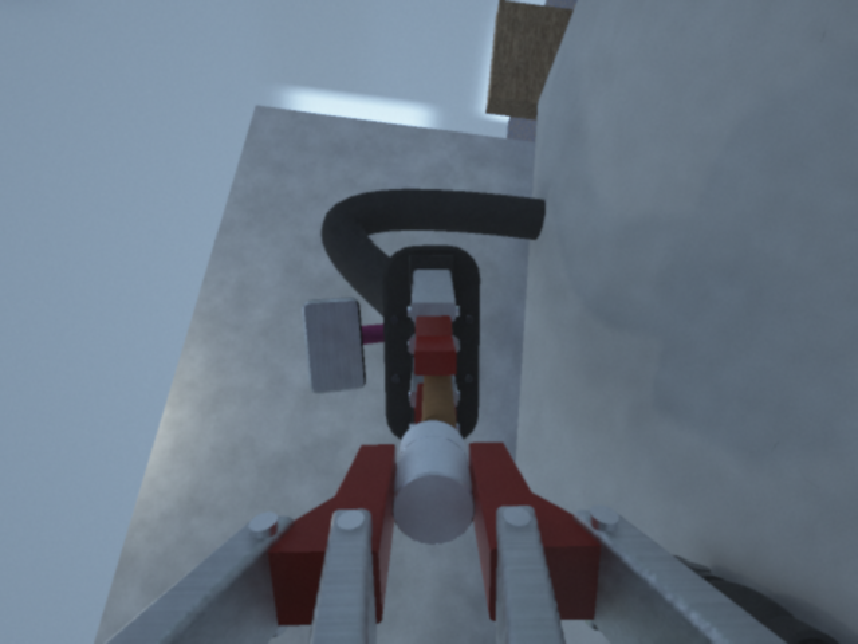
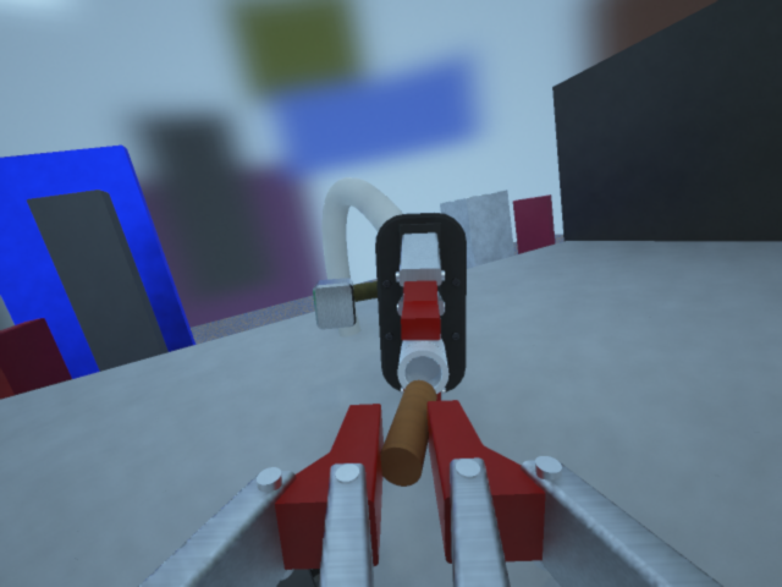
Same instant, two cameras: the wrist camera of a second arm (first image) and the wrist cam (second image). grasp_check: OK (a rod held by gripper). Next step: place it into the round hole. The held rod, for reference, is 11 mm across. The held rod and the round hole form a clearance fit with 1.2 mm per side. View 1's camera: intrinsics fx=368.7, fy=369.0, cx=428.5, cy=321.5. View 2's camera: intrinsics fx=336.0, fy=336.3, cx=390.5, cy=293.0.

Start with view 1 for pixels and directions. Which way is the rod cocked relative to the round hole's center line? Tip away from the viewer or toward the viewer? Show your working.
Tip at (439, 428)
30 mm back along its center line: (437, 380)
If it were straight, that would be at (436, 391)
The difference has a component of 10.5 px toward the viewer
At about 2.42 px/mm, that's 10.5 / 2.42 = 4.3 mm
Its rear end leans asin(4.3 / 30) = 8° that way, so its tip points away from the viewer
Answer: Away
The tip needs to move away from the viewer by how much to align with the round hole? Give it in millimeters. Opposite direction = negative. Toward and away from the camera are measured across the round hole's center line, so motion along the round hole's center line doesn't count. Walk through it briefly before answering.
View 1: tip at (439, 428), round hole at (432, 450)
View 2: tip at (420, 394), round hole at (423, 374)
Let g be the gap along the axis, d the offset away from view 1's camera, and s the offset to the right in view 1
s ≈ 2.3 mm
In view 1 it looks 6.5 mm out along the axis: 0.52 g - 0.85 d + 0.02 s = 6.5
In view 2 it looks -1.0 mm across the axis (right is positive): 1.0 d - 0.01 s = -1.0
Solving: g = 10.8 mm, d = -1.0 mm
Answer: +1.0
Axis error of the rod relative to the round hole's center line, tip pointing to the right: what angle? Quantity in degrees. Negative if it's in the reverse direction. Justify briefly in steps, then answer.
Tip at (439, 428)
30 mm back along its center line: (437, 380)
If it were straight, that would be at (436, 391)
The difference has a component of 1.2 px to the right
At about 2.56 px/mm, that's 1.2 / 2.56 = 0.5 mm
Its rear end leans asin(0.5 / 30) = 1° that way, so its tip points to the left
Answer: -1
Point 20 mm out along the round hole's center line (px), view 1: (431, 418)
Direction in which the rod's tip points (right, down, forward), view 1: [-0.01, 0.35, -0.94]
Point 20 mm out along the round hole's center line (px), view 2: (423, 403)
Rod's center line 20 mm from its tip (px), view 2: (409, 432)
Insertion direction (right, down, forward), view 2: [0.09, -0.22, 0.97]
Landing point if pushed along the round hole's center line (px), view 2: (420, 379)
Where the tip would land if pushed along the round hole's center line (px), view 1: (440, 447)
